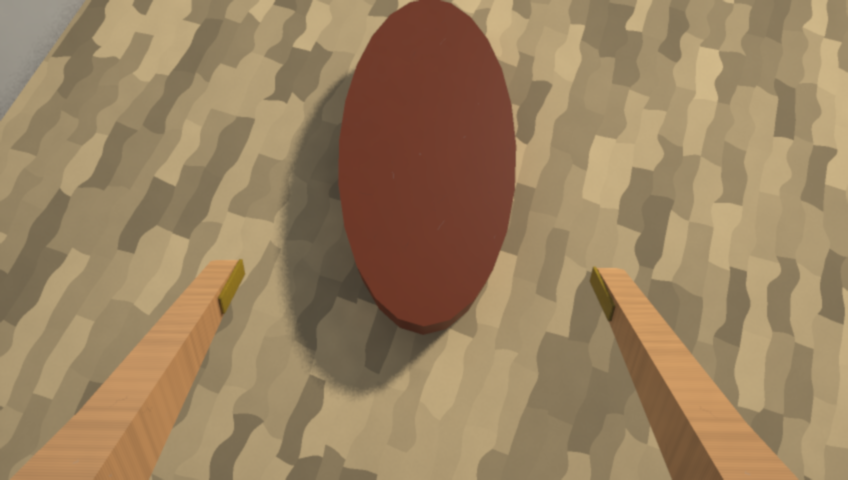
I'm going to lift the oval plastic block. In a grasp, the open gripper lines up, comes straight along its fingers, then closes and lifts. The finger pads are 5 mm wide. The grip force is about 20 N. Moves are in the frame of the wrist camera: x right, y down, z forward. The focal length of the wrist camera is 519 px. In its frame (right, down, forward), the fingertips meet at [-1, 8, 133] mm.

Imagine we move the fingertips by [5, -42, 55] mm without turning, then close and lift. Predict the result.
It's held firmly, and lifts cleanly.

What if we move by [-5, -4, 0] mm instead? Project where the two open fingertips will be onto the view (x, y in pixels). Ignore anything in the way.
[223, 249] and [569, 256]

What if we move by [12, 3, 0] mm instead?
[291, 276] and [638, 283]

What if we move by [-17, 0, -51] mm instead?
[26, 282] and [586, 294]

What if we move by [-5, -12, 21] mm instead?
[251, 222] and [551, 229]
